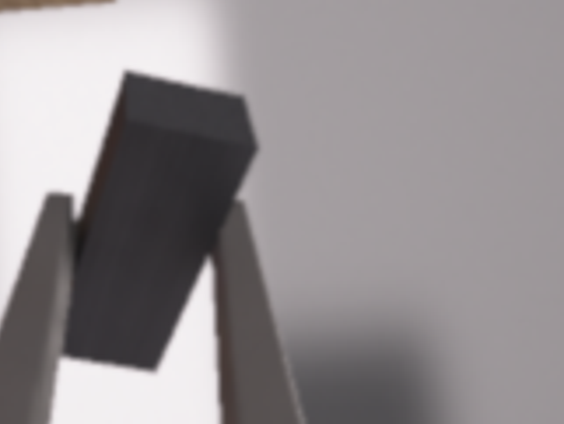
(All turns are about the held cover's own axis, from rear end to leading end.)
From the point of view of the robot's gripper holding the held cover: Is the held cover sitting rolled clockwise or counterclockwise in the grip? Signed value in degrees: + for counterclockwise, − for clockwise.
-14
